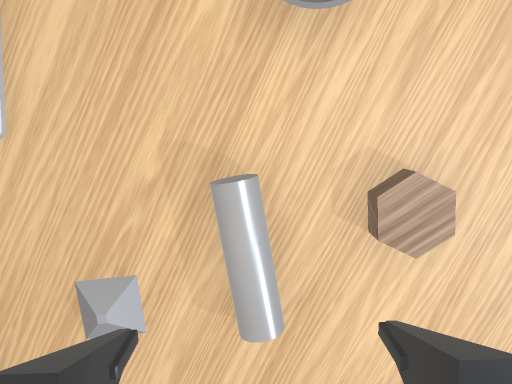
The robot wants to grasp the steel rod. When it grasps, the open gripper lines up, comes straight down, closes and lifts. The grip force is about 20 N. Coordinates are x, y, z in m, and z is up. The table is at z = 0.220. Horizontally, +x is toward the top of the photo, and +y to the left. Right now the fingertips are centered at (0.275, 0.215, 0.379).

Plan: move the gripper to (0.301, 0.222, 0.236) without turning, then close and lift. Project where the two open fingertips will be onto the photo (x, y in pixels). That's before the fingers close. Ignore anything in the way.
(187, 190) and (301, 187)

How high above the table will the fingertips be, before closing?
0.016 m

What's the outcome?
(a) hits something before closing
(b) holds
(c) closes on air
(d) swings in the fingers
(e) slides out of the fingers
d
